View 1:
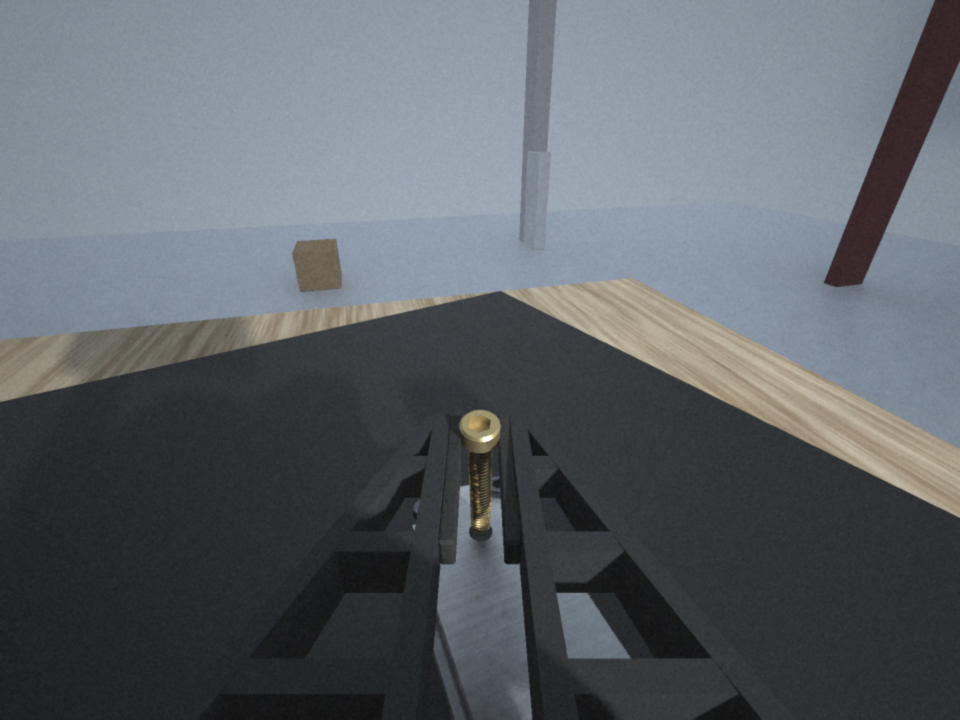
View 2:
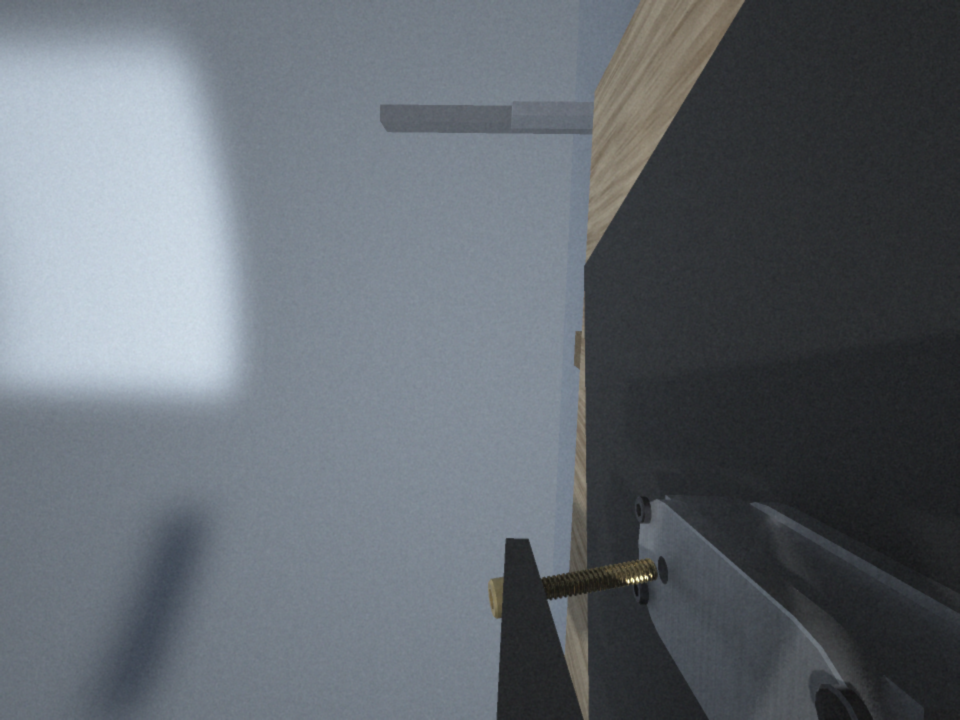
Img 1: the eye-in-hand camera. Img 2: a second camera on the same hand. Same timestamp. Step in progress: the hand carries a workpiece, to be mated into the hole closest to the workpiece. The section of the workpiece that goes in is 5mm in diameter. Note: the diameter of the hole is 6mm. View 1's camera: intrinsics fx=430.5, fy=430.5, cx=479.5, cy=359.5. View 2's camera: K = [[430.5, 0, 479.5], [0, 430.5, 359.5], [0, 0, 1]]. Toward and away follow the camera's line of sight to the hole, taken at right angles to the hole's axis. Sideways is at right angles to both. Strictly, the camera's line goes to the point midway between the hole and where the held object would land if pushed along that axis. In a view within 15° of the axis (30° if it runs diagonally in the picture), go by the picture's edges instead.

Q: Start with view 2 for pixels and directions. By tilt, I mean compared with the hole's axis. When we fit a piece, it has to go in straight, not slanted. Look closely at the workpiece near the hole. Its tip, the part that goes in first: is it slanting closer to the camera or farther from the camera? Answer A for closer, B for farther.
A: B

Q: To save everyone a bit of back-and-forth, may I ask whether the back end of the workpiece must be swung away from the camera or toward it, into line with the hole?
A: Away

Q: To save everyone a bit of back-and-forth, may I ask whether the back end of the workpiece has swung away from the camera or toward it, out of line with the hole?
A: Toward

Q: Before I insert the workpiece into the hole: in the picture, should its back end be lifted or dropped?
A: Lifted

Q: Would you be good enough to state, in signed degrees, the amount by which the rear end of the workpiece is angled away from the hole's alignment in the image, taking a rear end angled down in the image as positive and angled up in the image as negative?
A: +10°
